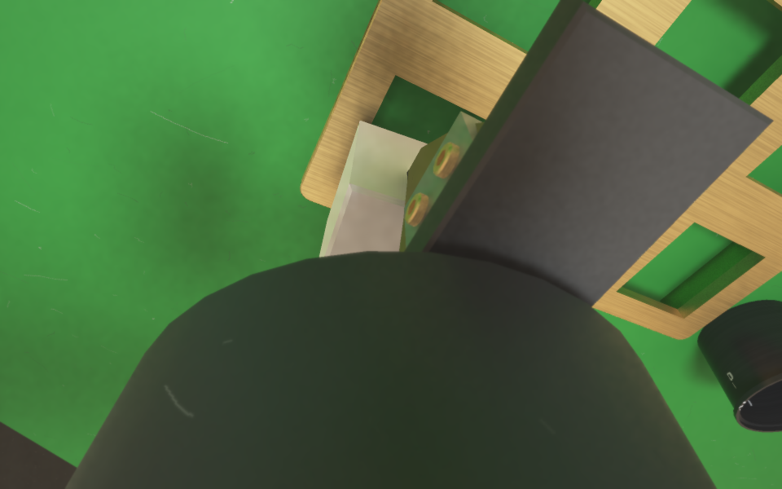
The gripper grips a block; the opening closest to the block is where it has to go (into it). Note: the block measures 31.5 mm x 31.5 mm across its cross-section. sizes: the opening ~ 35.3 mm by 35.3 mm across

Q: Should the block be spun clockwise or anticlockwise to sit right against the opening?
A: clockwise
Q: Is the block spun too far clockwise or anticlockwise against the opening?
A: anticlockwise
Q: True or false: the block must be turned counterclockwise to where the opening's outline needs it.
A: False
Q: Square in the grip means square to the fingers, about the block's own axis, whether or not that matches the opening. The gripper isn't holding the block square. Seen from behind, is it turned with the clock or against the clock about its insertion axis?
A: It's turned against the clock.
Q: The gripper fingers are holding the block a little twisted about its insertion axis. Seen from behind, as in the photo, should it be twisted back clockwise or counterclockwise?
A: Clockwise
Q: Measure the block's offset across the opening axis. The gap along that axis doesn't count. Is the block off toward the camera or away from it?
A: away
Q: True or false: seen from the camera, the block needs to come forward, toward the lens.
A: True
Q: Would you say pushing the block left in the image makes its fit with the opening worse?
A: Yes
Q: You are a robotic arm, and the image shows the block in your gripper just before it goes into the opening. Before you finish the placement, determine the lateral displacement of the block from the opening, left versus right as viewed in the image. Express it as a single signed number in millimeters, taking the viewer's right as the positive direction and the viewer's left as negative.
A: -8.4 mm
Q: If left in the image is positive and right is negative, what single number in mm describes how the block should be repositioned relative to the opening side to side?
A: -8.4 mm
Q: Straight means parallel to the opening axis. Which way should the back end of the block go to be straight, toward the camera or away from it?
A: Away from the camera, by 5.9°.
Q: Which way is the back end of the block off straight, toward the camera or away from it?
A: Toward the camera, by 5.9°.
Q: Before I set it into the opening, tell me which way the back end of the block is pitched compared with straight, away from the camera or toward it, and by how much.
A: Toward the camera by 5.9°
